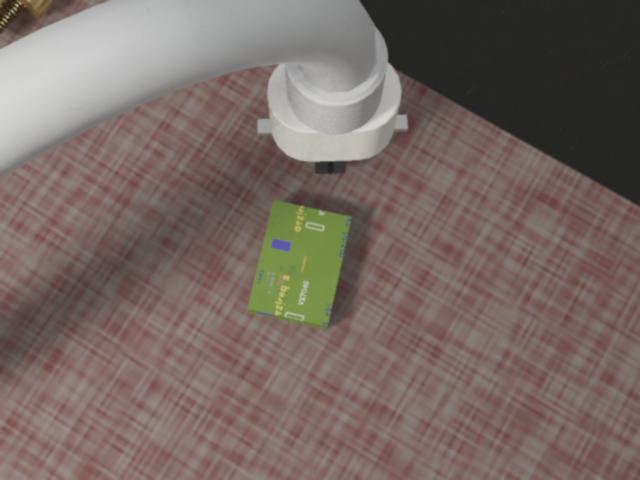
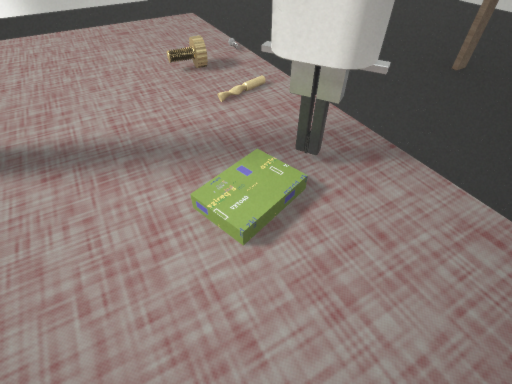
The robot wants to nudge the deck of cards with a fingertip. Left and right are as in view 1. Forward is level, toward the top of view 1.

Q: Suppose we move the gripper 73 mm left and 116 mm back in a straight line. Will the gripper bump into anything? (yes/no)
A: yes
